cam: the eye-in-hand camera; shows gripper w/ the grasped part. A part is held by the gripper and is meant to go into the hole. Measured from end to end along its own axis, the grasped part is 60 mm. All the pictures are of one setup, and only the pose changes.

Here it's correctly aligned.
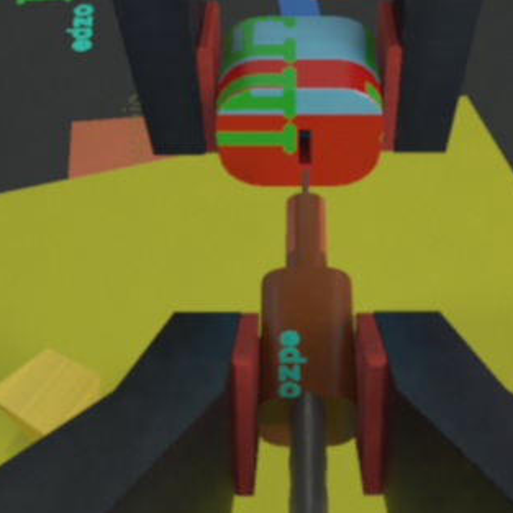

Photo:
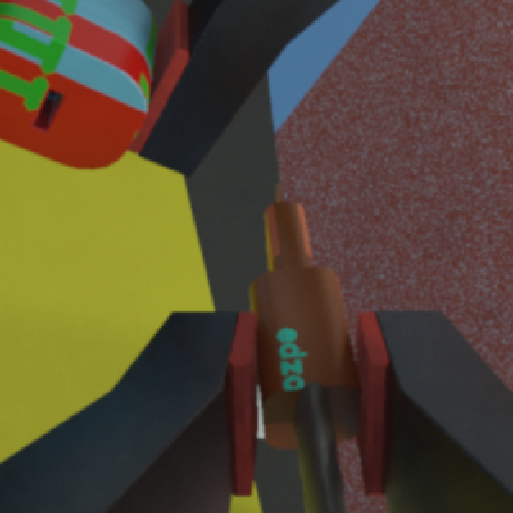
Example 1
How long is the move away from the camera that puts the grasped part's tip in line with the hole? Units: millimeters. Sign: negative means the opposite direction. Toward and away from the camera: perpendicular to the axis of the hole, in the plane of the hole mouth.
-9
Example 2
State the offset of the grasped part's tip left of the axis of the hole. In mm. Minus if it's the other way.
-32
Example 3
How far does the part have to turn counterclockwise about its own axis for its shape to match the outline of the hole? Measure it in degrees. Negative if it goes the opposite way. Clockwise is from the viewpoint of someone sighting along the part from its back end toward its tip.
-32

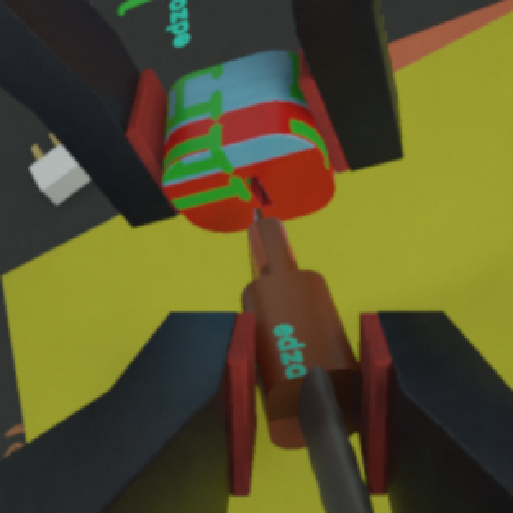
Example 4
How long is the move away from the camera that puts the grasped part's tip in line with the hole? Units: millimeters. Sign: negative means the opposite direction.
-3
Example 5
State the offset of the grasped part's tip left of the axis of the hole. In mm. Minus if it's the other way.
0
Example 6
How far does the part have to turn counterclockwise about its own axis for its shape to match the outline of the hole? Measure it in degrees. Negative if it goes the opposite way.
19

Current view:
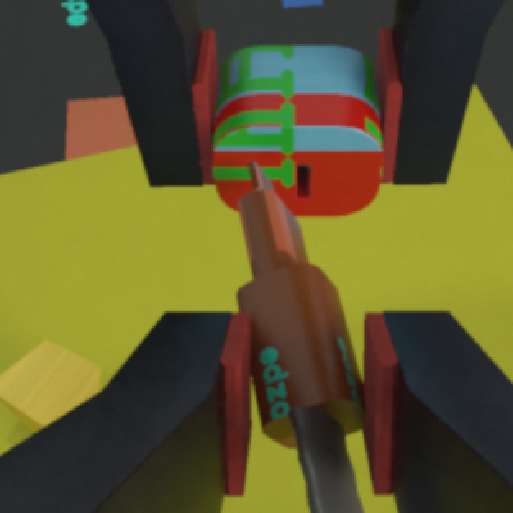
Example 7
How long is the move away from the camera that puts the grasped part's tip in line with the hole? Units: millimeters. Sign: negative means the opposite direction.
5
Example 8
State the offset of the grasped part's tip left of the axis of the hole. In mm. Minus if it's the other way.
6
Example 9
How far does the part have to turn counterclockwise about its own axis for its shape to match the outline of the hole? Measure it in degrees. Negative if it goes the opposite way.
-24

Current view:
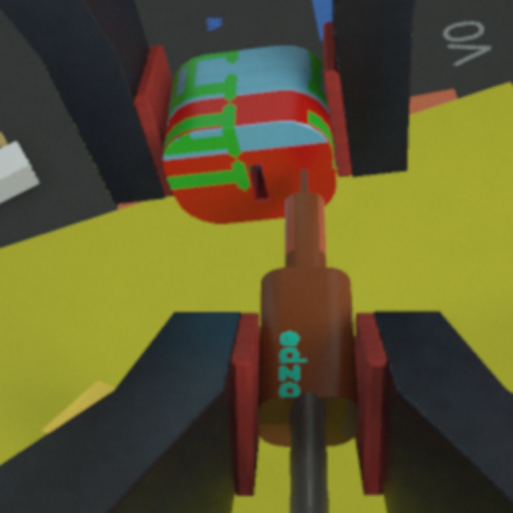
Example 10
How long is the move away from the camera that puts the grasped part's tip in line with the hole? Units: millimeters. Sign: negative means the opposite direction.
2
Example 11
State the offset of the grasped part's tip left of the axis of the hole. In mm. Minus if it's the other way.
-6
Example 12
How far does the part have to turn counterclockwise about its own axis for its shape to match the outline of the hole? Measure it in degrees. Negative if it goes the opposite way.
8

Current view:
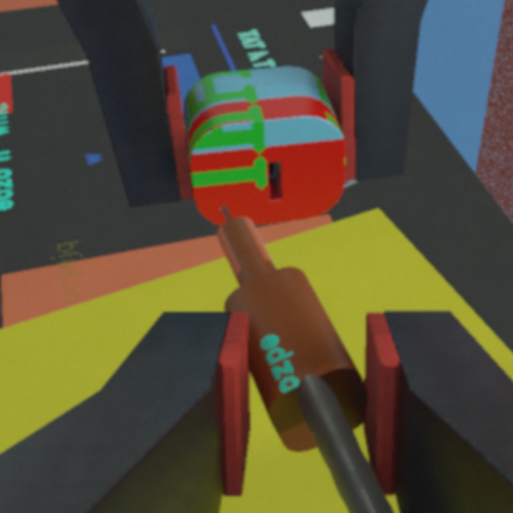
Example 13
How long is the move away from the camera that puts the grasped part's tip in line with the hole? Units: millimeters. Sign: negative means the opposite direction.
2
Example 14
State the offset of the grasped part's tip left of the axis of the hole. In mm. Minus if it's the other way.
8
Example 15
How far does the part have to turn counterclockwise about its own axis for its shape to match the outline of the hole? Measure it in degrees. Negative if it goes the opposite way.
-15

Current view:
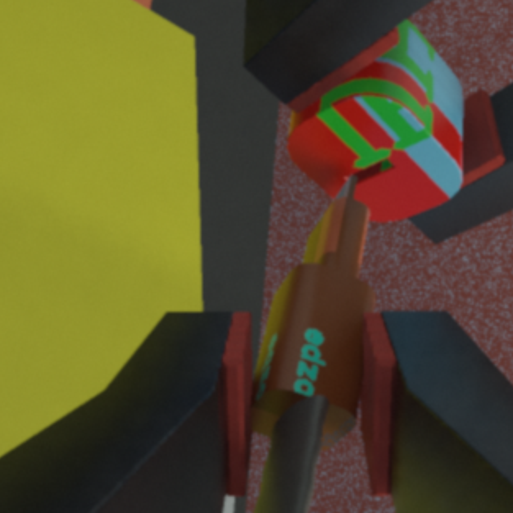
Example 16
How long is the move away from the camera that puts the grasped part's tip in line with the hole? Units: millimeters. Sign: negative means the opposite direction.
-3
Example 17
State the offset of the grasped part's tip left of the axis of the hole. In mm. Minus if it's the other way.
3
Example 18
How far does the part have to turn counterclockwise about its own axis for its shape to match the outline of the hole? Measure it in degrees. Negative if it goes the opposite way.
-28
